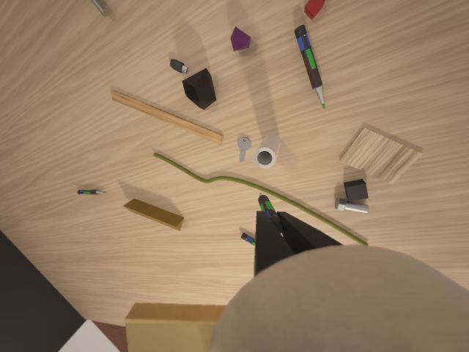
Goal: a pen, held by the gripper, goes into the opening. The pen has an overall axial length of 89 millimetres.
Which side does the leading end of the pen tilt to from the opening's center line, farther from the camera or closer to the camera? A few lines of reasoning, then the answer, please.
Leading end at [260, 193]
50 mm back along its center line: [267, 208]
If it were straight, that would be at [251, 219]
The difference has a component of 13.8 px closer to the camera
At about 0.87 px/mm, that's 13.8 / 0.87 = 15.9 mm
Its rear end leans asin(15.9 / 50) = 19° that way, so its leading end points farther from the camera
=> farther
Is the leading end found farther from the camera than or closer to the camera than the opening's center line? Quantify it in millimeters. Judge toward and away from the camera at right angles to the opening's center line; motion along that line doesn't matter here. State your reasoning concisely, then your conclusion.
Leading end at [260, 193], opening at [264, 158]
Gap along the axis ≈ 3.1 mm
Pushed straight in, it lands at [260, 191]
Its miss has a component of 32.8 px farther from the camera
Scale that way ≈ 0.79 px/mm
Offset = 32.8 / 0.79 = 41.5 mm
=> 41.5 mm farther
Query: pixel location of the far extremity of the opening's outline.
[262, 164]
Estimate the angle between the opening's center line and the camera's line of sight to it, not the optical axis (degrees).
21
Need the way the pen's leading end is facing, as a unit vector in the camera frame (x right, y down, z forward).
[0.01, -0.19, 0.98]
